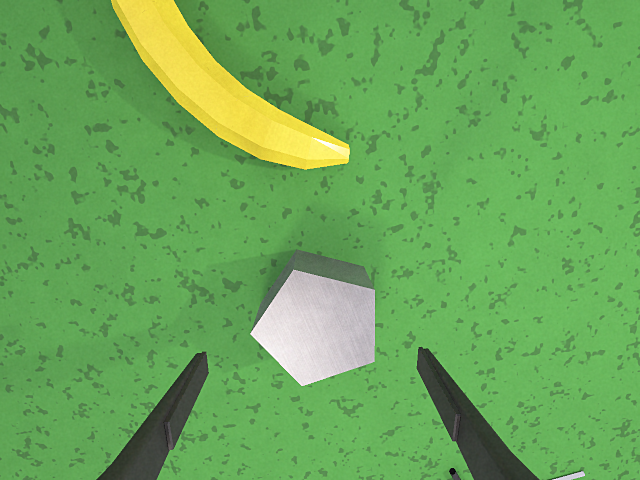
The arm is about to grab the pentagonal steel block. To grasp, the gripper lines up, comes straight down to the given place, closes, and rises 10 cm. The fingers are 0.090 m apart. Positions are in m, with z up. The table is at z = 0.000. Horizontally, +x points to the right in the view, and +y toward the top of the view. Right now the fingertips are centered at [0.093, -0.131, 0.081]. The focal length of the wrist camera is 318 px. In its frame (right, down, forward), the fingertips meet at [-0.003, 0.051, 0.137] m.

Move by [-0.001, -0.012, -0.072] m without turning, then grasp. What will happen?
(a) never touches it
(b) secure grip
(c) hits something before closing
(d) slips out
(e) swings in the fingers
b

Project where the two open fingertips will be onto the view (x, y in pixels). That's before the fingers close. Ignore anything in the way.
[241, 307] and [378, 305]

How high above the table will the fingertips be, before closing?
0.009 m

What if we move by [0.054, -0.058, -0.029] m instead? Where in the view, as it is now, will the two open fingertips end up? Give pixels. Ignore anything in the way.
[328, 416] and [485, 412]

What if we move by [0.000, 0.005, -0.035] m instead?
[227, 311] and [396, 308]
